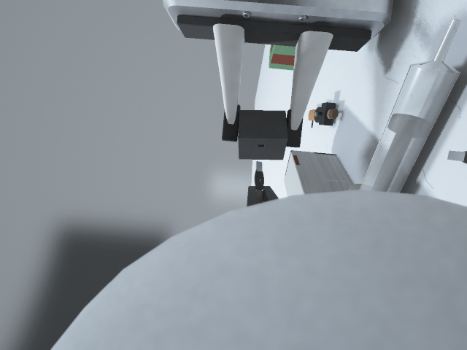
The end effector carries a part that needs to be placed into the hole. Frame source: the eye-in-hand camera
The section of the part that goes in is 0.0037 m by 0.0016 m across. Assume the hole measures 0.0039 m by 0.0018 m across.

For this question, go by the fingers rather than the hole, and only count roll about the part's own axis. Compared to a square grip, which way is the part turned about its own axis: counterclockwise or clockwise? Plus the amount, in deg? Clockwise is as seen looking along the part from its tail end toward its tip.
Can't tell exactly from this view: somewhere between 66.0 degrees clockwise and 2.0 degrees counterclockwise. I'd look again from closer, or from another side.
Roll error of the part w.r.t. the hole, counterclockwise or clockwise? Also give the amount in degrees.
Unclear from this view: somewhere between 41.0 degrees clockwise and 26.0 degrees counterclockwise. I'd look again from closer, or from another side.
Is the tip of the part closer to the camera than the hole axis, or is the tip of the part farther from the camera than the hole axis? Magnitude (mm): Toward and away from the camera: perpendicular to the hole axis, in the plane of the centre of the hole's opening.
1 mm farther
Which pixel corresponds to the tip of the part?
[258, 162]
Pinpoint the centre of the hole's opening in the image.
[261, 145]
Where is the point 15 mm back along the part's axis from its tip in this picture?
[259, 182]
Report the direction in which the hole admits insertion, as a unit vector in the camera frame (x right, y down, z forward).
[0.04, -0.84, 0.54]
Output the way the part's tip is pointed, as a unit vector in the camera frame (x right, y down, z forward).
[0.03, -0.81, 0.59]
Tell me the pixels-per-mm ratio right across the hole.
1.5
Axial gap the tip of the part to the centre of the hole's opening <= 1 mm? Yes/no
No
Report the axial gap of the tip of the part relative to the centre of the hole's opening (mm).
12
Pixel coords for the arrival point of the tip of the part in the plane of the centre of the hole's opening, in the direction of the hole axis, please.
[258, 147]
